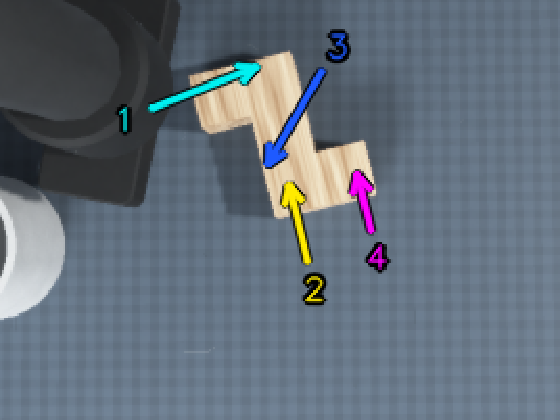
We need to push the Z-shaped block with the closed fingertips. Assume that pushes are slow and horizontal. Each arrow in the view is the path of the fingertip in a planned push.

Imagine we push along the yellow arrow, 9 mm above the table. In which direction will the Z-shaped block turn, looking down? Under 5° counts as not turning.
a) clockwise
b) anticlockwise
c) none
c
